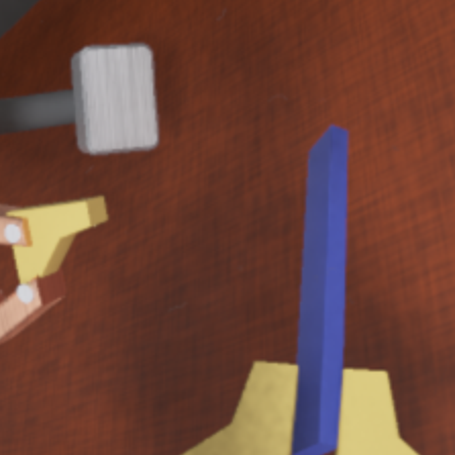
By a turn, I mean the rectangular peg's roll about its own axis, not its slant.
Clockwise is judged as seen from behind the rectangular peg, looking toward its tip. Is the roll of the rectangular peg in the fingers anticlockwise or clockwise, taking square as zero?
clockwise
